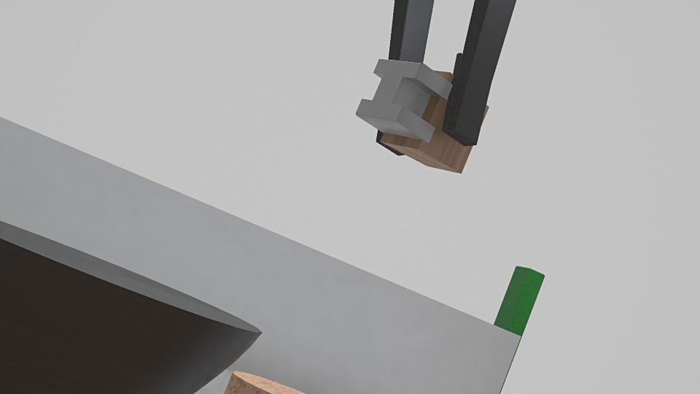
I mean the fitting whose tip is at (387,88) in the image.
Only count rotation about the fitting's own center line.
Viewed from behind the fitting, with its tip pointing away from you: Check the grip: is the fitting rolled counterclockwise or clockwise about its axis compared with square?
Counterclockwise
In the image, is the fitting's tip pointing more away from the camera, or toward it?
Toward
